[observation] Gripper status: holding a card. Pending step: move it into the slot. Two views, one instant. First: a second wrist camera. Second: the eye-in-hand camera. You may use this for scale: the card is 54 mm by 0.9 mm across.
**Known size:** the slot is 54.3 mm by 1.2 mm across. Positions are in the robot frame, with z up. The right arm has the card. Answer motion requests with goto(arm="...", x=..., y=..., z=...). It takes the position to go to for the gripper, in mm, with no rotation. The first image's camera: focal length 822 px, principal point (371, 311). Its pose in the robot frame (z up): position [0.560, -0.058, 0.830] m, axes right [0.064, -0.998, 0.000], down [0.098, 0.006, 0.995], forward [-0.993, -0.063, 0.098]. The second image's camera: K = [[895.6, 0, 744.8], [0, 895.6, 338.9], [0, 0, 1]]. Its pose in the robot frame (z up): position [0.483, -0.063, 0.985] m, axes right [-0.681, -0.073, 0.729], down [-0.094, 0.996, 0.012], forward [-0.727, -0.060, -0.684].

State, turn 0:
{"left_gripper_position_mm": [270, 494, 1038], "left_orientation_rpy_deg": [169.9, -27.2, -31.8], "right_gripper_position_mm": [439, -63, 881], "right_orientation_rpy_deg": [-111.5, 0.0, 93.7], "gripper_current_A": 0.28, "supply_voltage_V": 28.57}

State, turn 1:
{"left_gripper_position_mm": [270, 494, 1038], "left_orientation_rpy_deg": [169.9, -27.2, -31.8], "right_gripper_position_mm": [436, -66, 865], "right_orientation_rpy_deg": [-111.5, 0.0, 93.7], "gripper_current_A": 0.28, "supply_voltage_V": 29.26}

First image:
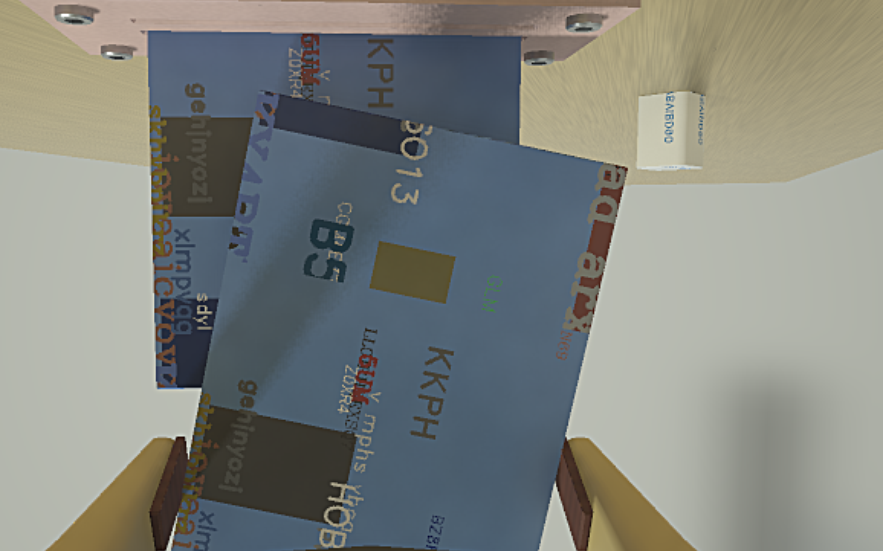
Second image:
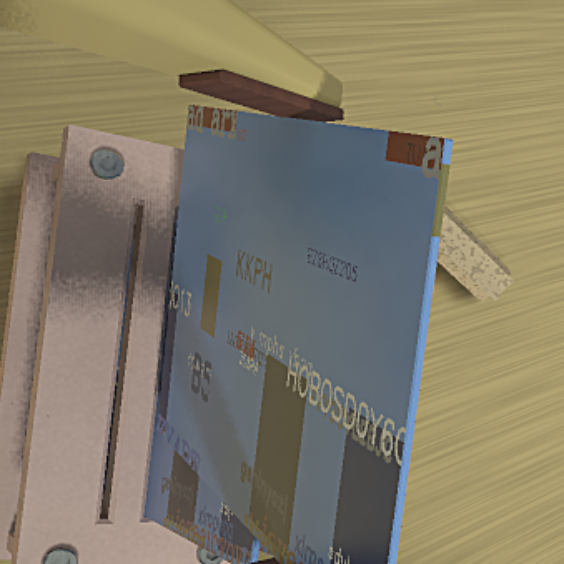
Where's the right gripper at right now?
[436, -66, 865]
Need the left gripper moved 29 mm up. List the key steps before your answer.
Now at [270, 494, 1038]
Move by [0, 0, 29]
x: 270 + 0 = 270
y: 494 + 0 = 494
z: 1038 + 29 = 1067
Answer: goto(arm="left", x=270, y=494, z=1067)
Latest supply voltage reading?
29.26 V
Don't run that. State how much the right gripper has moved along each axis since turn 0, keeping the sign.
[-3, -3, -16]
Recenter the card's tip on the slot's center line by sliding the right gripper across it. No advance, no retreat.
goto(arm="right", x=439, y=-51, z=865)
